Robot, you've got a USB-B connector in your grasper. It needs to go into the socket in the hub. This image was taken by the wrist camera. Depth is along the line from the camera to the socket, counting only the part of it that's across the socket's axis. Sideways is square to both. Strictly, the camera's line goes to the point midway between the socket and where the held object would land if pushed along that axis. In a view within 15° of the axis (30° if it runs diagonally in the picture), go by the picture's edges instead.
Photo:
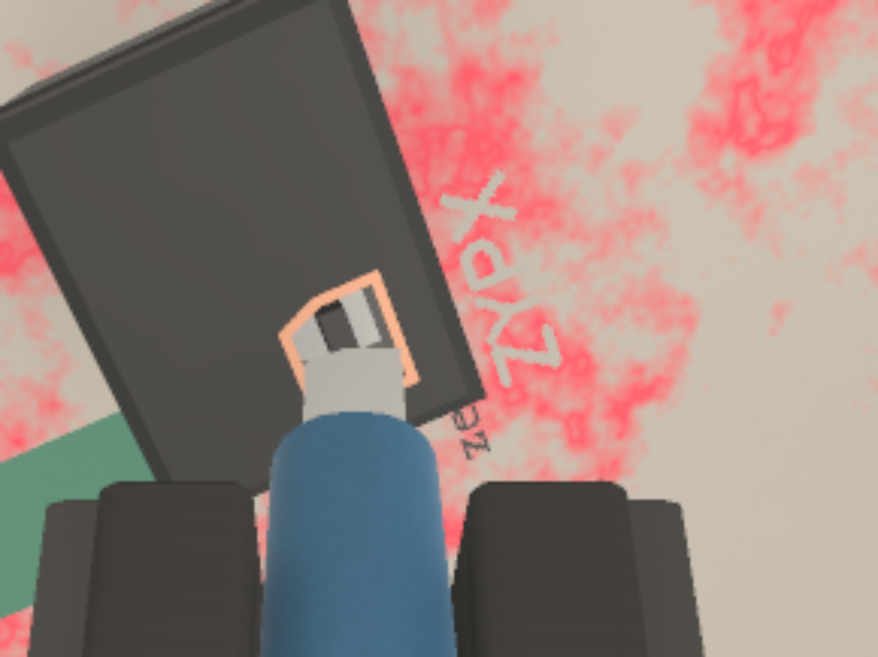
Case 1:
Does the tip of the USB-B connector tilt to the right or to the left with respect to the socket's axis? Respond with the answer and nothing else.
Right
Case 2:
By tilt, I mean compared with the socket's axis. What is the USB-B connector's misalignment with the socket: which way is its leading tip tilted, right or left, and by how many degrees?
Right, 15 degrees
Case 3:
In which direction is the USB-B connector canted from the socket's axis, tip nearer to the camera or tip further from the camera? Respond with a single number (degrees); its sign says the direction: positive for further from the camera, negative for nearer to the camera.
-12
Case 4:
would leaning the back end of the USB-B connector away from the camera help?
no
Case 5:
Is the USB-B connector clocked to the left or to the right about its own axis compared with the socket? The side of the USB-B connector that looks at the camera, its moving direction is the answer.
Right
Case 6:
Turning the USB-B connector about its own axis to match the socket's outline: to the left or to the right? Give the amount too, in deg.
20° left
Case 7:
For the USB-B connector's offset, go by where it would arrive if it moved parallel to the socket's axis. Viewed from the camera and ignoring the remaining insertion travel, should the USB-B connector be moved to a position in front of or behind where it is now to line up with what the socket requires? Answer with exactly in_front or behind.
in_front
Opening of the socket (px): (346, 349)
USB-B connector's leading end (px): (351, 390)
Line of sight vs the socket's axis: 17°
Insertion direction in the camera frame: [-0.10, -0.42, 0.90]
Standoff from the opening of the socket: 5.4 mm
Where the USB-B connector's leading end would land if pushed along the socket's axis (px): (342, 372)
